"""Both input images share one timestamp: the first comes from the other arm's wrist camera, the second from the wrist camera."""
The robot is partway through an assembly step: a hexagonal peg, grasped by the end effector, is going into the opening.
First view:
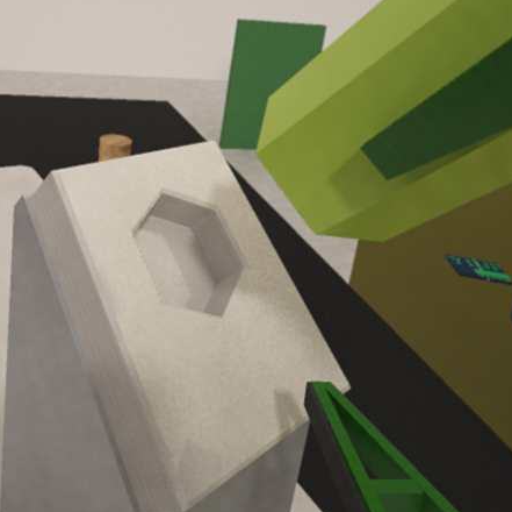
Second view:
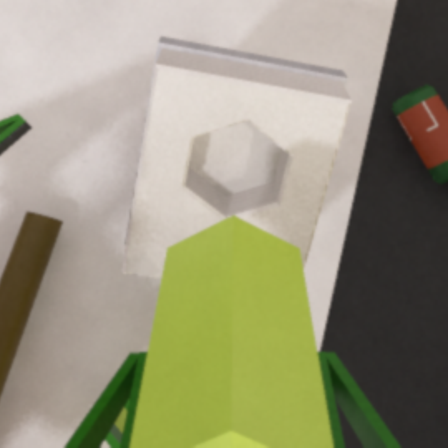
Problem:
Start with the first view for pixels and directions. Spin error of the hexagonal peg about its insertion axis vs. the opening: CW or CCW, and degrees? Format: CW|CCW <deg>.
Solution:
CCW 11.2
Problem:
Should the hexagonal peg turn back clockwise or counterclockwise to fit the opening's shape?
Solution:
clockwise
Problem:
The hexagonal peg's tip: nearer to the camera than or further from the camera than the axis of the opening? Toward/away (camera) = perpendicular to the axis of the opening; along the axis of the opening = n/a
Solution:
Nearer
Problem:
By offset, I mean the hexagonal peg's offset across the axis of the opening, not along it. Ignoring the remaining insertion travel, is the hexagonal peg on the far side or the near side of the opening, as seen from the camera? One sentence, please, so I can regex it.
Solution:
It is on the near side.
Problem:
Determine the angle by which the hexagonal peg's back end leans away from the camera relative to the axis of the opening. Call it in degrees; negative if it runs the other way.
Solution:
-0.5
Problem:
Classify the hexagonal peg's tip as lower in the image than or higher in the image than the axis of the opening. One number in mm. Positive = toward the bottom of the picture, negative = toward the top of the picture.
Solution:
0
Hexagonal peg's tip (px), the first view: (318, 169)
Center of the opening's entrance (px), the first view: (192, 250)
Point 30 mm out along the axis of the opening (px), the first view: (271, 198)
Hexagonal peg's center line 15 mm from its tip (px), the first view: (380, 128)
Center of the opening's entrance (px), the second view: (236, 172)
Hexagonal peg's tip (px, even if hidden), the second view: (233, 275)
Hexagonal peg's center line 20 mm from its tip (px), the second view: (232, 350)
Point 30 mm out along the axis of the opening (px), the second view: (237, 234)
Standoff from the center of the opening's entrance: 44 mm
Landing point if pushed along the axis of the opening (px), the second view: (233, 173)
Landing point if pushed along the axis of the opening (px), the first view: (191, 253)
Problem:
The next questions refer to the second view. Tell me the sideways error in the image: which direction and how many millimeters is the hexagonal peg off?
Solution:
Left, 1 mm
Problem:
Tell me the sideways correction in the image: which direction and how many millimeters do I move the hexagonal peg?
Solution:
Right, 1 mm
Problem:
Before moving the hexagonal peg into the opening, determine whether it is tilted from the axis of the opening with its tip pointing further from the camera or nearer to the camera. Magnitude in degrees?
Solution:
0.4 deg nearer
